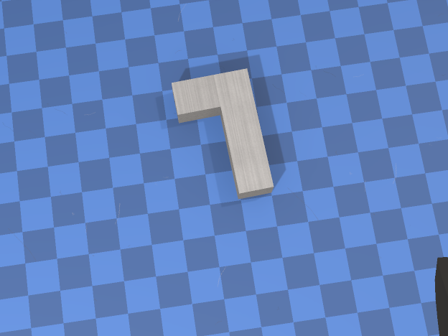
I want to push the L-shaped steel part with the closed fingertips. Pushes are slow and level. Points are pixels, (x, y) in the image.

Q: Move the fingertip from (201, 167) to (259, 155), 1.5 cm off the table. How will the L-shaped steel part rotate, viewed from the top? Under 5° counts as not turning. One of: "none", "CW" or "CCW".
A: CCW
